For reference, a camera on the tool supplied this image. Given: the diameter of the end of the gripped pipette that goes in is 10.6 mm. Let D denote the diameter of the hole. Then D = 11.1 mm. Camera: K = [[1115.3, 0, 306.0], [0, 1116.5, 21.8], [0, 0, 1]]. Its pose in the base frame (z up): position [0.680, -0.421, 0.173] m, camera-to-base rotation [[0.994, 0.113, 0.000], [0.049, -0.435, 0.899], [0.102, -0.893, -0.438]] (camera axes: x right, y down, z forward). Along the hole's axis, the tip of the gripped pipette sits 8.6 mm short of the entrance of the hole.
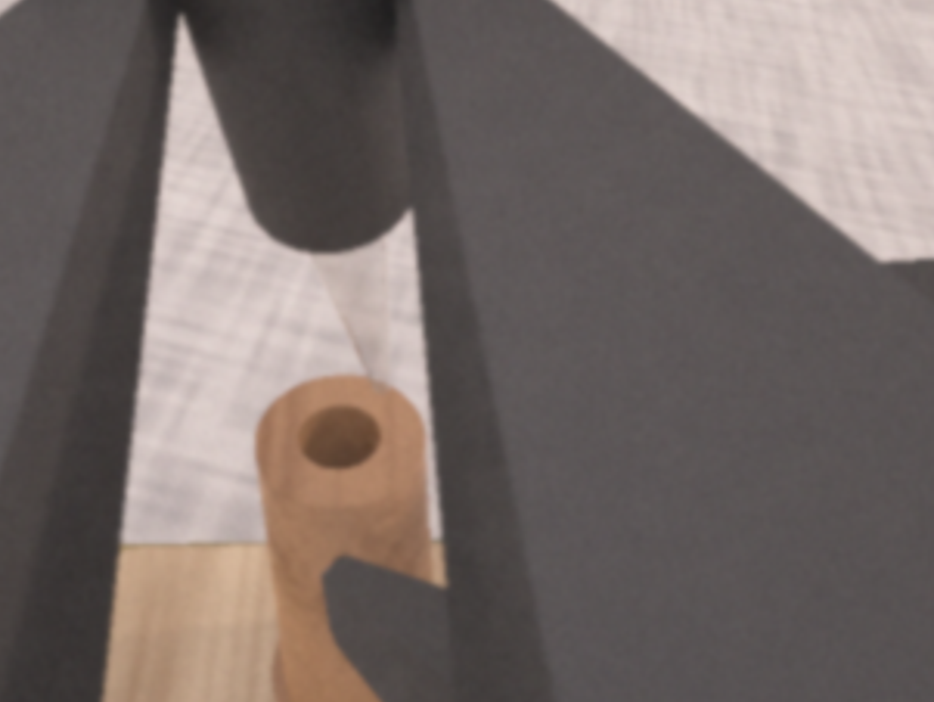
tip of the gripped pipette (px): (381, 386)
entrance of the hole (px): (339, 436)
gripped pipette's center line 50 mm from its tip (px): (326, 156)
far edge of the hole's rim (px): (337, 405)
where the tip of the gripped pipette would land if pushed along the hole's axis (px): (385, 435)
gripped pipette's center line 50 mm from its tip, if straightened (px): (357, 38)
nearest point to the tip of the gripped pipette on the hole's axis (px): (334, 387)

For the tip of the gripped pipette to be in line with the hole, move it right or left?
left

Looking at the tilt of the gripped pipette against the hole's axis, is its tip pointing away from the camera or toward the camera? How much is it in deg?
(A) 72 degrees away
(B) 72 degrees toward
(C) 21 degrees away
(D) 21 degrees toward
C

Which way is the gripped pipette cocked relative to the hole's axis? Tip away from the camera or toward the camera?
away

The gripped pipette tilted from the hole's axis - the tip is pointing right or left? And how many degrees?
right, 5 degrees

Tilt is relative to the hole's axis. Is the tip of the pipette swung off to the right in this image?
Yes.

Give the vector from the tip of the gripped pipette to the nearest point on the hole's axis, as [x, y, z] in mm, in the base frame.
[-6.0, 0.0, -1.1]

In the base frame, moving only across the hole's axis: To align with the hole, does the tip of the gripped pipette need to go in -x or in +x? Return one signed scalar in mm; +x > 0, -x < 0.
-6

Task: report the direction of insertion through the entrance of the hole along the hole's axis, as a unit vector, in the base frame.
[0.18, 0.00, -0.98]
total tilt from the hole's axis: 22 degrees
